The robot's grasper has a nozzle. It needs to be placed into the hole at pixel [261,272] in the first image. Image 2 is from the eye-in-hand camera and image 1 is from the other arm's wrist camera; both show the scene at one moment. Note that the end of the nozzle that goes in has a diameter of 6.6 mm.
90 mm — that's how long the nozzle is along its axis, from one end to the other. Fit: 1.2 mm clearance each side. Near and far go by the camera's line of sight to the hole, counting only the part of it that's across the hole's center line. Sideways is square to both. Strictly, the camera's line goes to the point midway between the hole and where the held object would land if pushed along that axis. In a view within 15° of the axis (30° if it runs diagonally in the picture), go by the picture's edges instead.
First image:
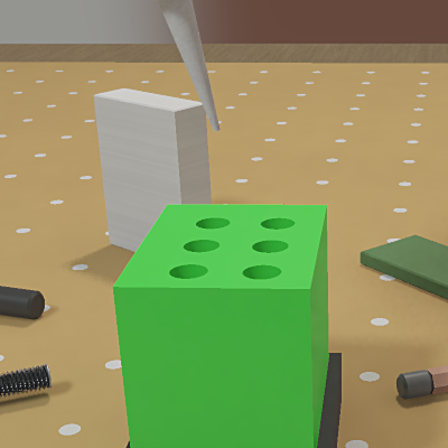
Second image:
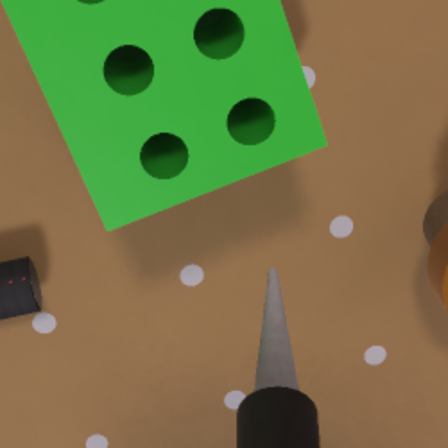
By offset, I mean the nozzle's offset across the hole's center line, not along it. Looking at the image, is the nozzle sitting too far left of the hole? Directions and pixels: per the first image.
Yes
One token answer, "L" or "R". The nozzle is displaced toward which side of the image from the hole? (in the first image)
L
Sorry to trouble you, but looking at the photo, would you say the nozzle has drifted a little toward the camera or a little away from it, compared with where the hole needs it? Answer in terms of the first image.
toward
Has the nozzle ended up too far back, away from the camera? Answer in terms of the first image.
No
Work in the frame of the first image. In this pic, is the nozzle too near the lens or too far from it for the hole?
Too near
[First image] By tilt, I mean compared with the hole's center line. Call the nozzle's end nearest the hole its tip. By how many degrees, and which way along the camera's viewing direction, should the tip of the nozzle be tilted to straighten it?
7.8° toward the camera
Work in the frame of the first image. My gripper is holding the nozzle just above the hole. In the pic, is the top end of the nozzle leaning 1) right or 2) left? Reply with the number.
2
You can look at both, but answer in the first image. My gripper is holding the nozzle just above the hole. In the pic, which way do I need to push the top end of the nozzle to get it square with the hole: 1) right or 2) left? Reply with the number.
1
